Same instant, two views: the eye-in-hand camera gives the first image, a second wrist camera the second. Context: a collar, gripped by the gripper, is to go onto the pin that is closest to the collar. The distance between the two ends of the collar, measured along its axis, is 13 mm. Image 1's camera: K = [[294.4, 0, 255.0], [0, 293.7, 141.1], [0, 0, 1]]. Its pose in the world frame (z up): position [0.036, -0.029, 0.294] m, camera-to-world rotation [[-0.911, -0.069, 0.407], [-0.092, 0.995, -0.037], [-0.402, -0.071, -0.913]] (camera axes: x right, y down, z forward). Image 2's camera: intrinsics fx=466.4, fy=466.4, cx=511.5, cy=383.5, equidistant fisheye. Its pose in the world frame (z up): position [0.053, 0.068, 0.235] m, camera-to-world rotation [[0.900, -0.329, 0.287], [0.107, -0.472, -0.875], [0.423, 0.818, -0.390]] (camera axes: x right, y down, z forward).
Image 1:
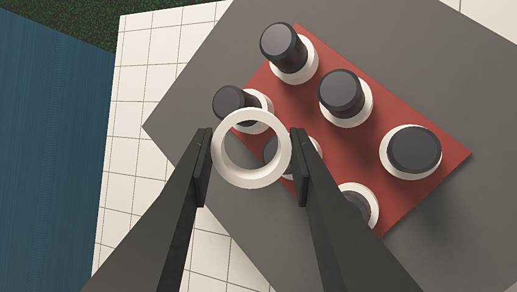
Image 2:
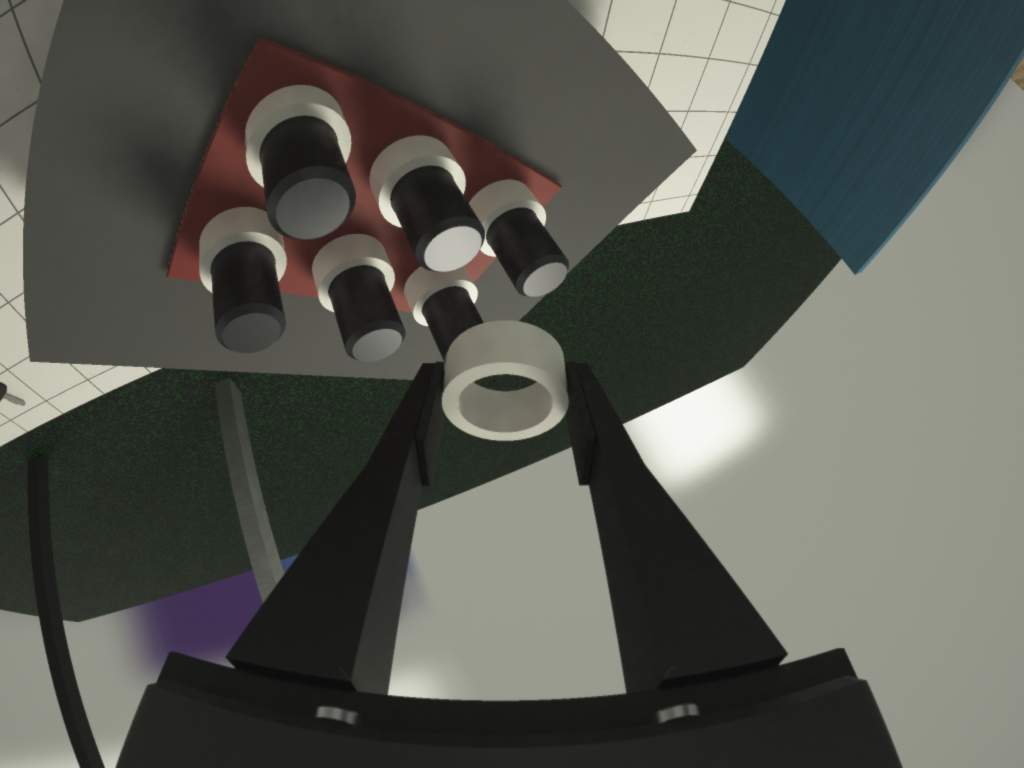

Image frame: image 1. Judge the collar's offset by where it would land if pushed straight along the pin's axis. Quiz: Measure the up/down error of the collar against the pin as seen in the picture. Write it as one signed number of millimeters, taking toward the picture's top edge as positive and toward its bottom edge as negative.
+3.5 mm
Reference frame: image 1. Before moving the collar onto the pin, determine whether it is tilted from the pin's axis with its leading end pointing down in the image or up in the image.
Up
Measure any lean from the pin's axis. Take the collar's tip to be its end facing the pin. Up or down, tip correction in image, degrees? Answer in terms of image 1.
Down 11°
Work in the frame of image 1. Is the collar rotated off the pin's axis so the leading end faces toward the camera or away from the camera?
Away
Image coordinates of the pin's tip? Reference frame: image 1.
(279, 154)
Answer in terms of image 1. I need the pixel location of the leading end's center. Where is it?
(251, 143)
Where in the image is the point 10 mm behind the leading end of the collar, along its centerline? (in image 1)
(251, 148)
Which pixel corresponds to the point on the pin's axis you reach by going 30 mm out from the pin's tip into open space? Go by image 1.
(256, 152)
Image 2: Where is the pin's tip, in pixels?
(453, 249)
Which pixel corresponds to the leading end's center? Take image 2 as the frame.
(505, 363)
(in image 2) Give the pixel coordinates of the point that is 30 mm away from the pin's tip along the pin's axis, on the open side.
(495, 329)
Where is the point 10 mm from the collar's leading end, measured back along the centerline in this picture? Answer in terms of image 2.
(505, 394)
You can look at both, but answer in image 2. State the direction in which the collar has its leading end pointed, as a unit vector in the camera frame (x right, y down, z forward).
[-0.01, -0.76, 0.65]
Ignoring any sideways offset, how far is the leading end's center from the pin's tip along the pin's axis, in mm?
38.3 mm
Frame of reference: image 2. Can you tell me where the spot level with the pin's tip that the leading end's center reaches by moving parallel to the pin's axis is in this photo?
(450, 258)
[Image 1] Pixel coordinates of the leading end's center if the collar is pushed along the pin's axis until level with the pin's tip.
(281, 148)
